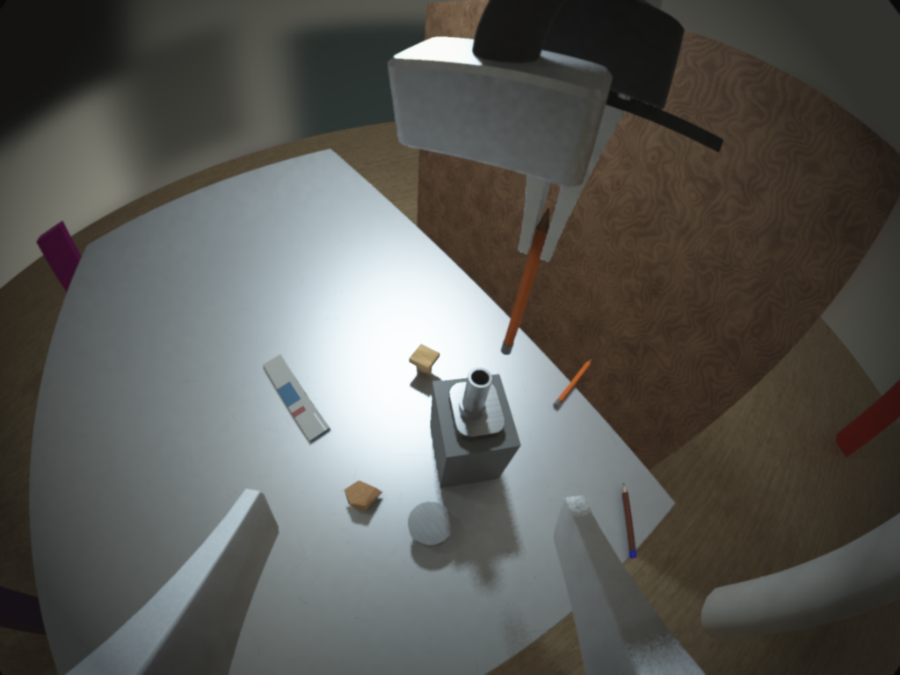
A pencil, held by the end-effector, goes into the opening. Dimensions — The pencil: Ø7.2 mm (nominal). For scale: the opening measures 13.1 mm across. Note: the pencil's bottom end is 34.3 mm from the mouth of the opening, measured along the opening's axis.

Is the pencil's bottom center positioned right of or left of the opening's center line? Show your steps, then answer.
Bottom at (505, 351), opening at (480, 377)
Gap along the axis ≈ 34.3 mm
Pushed straight in, it lands at (495, 380)
Its miss has a component of 16.0 px right
Scale that way ≈ 1.38 px/mm
Offset = 16.0 / 1.38 = 11.6 mm
Answer: right
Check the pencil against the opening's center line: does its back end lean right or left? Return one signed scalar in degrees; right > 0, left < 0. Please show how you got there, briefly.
Bottom at (505, 351)
50 mm back along its center line: (523, 295)
If it were straight, that would be at (523, 295)
The difference has a component of 0.0 px right
At about 1.83 px/mm, that's 0.0 / 1.83 = 0.0 mm
Its back end leans asin(0.0 / 50) = 0° that way
Answer: 0
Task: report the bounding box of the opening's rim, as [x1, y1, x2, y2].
[471, 369, 489, 384]
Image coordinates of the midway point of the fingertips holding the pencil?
(536, 250)
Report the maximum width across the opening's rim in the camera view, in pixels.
18 px
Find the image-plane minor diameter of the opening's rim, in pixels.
15 px
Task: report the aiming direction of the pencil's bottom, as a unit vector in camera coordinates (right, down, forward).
[-0.07, 0.64, 0.77]
